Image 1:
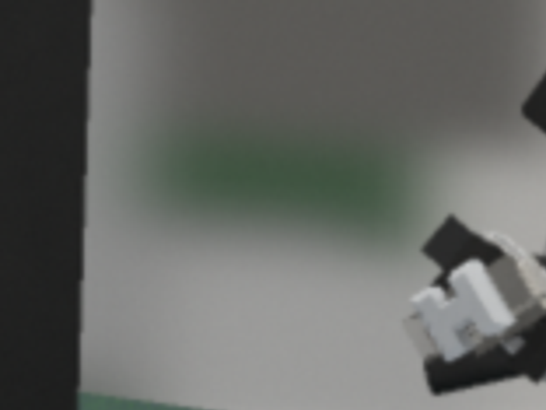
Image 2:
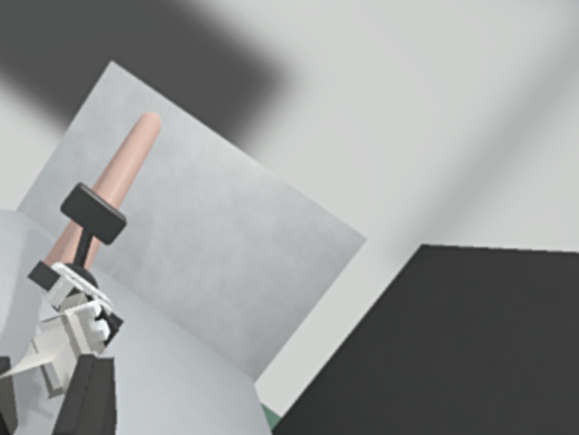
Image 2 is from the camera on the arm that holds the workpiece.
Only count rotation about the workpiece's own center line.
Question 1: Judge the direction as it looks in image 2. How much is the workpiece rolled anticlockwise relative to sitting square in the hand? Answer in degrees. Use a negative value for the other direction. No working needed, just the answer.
18
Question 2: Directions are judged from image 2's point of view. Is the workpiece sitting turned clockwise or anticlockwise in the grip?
Anticlockwise
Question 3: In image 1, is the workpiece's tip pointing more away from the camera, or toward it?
Toward
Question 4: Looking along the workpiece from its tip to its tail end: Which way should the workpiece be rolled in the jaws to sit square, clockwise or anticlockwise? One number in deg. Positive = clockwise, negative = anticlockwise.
-18
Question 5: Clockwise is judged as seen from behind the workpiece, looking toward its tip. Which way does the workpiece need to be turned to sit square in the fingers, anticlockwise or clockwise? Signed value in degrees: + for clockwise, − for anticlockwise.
18
